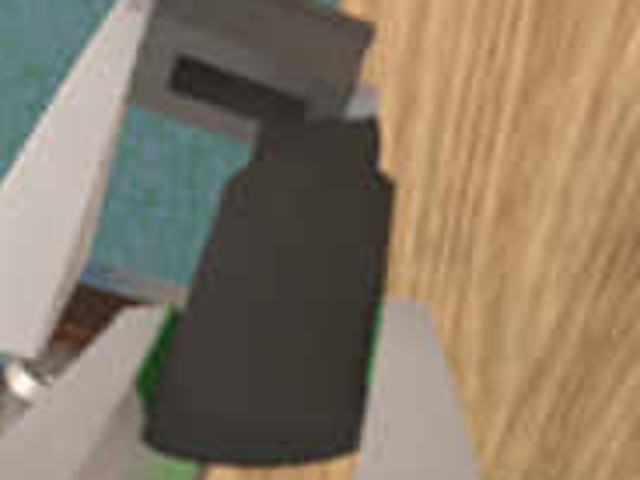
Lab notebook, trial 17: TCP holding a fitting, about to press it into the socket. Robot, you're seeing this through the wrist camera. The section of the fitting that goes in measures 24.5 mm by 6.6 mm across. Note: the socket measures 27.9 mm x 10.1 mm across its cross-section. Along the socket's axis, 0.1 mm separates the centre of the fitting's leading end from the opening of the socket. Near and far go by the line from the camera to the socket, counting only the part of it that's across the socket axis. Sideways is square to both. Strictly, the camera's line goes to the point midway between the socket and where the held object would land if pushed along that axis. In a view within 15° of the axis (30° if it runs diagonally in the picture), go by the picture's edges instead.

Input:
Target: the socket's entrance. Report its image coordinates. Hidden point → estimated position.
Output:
x=240, y=96
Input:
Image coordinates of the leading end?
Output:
x=323, y=129
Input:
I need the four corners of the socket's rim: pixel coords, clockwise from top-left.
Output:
x=177, y=51, x=314, y=102, x=298, y=137, x=165, y=89
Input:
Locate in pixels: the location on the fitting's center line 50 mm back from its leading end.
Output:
x=280, y=323
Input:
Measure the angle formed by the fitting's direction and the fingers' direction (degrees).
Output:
11 degrees
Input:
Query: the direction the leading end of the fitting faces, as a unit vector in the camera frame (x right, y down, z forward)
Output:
[0.00, -0.63, 0.78]
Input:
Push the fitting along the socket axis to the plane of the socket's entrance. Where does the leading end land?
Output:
x=323, y=129
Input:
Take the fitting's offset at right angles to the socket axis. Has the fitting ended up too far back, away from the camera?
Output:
Yes
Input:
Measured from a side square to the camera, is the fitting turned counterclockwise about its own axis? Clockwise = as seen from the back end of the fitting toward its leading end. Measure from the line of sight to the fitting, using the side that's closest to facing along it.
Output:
yes
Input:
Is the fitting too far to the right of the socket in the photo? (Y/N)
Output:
Y
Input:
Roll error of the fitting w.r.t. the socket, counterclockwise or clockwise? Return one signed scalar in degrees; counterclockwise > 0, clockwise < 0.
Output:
28
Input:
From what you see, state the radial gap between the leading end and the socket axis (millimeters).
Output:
18 mm
